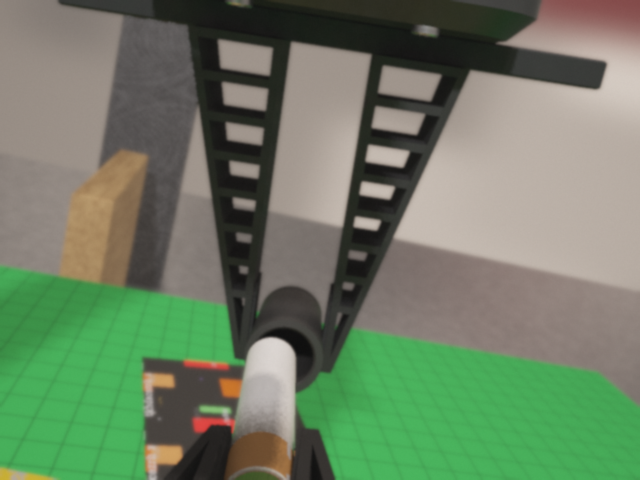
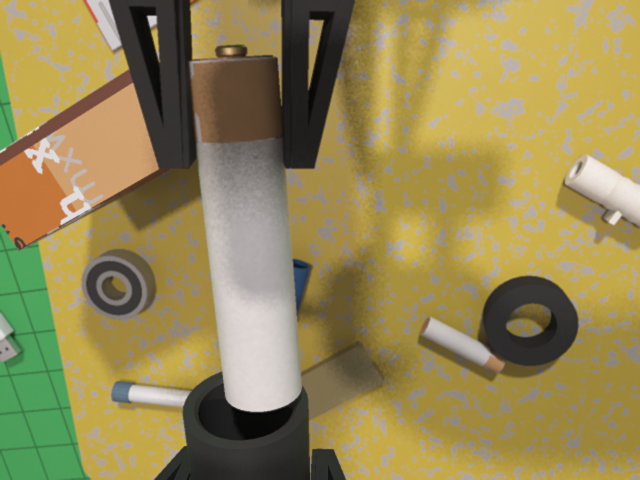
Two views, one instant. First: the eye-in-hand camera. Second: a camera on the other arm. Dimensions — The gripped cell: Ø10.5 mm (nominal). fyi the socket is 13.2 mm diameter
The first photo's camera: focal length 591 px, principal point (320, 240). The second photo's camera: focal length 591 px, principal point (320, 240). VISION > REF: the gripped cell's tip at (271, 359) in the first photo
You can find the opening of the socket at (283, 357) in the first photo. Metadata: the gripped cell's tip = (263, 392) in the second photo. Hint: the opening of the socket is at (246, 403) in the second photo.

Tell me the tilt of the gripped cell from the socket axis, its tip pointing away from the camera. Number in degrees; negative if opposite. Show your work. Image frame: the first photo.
If it were straight, the gripped cell would be seen about 20° from end-on
It's seen about 27° from end-on
Its tail end leans 27 - 20 = 7° further from the camera, so its tip points nearer to the camera
Answer: -7
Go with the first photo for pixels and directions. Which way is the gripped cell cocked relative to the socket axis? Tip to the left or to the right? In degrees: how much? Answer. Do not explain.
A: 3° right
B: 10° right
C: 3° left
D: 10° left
C
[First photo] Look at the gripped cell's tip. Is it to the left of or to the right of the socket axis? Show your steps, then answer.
Tip at (271, 359), socket at (283, 357)
Gap along the axis ≈ 2.0 mm
Pushed straight in, it lands at (272, 356)
Its miss has a component of 11.6 px to the left
Scale that way ≈ 4.56 px/mm
Offset = 11.6 / 4.56 = 2.5 mm
Answer: left
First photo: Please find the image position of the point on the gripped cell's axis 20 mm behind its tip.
(266, 409)
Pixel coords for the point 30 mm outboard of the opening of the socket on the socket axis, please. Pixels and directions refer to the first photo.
(273, 418)
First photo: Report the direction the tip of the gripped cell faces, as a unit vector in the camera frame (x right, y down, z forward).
[-0.03, -0.26, 0.96]
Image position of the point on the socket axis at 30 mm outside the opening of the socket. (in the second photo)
(230, 200)
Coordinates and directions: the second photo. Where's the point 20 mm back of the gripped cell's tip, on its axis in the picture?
(250, 254)
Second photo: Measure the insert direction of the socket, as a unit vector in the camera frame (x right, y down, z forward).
[0.01, 0.91, 0.41]
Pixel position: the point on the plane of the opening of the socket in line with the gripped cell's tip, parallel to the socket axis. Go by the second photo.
(264, 403)
